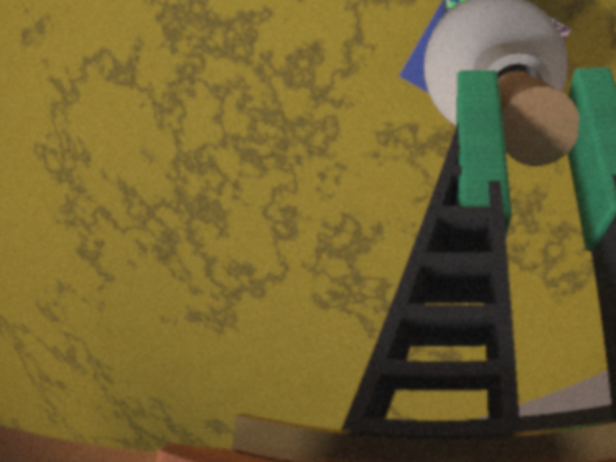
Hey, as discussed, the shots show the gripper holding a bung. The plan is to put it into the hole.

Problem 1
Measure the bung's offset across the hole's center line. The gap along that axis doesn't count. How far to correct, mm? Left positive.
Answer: -1 mm
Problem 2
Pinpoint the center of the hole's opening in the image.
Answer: (517, 91)
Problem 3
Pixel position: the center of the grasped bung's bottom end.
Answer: (516, 97)
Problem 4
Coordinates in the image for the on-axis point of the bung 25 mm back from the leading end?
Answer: (534, 121)
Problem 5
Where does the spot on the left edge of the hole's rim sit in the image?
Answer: (488, 92)
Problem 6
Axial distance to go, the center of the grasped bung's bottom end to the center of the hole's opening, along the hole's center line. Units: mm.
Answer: Hard to tell from nearly end-on: roughly 3 to 17 mm. A side view would help.
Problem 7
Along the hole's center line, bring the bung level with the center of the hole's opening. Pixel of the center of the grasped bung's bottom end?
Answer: (513, 92)
